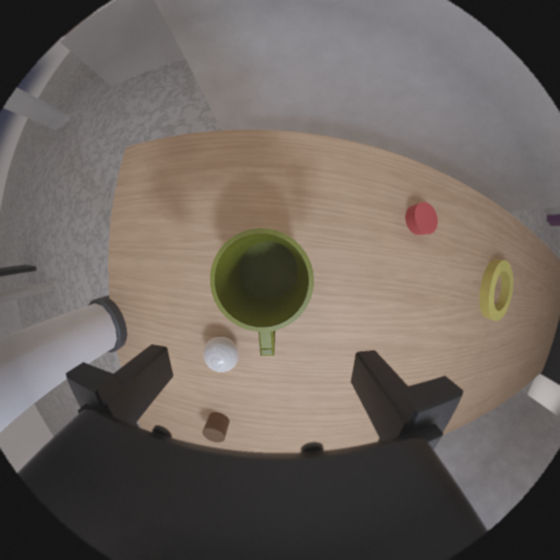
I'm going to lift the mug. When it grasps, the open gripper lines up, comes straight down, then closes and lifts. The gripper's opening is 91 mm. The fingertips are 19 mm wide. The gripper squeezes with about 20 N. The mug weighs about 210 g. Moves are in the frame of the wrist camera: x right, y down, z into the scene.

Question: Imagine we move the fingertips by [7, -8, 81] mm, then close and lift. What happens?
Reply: It's held firmly, and lifts cleanly.

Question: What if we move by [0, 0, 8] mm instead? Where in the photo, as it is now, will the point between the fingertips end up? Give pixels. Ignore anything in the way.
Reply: [260, 362]

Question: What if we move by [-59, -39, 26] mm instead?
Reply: [170, 285]

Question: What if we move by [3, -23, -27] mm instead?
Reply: [257, 341]

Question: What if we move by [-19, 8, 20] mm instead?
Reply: [229, 365]
